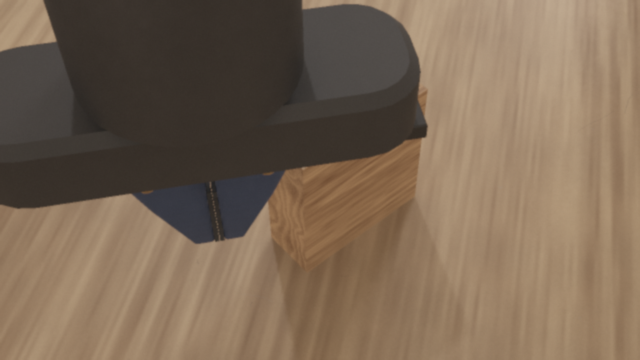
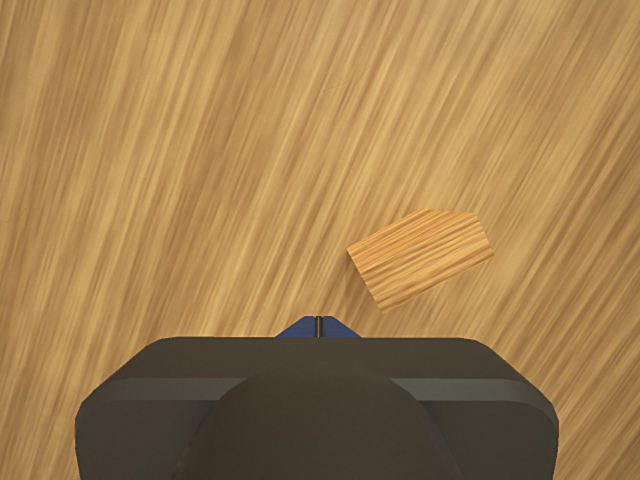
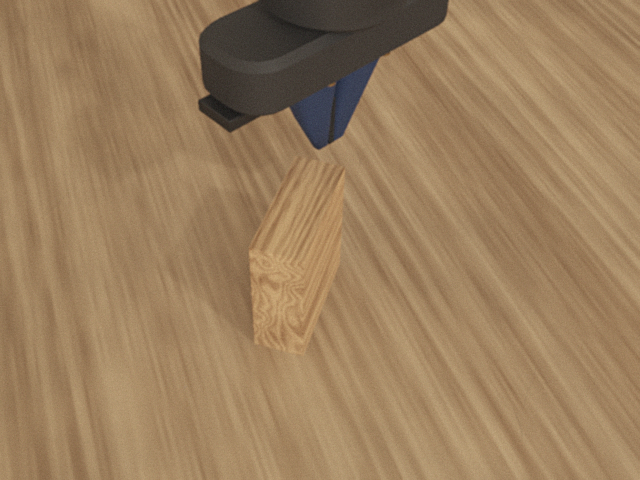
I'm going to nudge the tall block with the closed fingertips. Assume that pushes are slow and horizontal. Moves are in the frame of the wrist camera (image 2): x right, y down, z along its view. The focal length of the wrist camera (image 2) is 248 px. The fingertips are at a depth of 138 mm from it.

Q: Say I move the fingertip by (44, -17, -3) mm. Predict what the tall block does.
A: It slides, and turns counterclockwise by about 25° (seen from above).
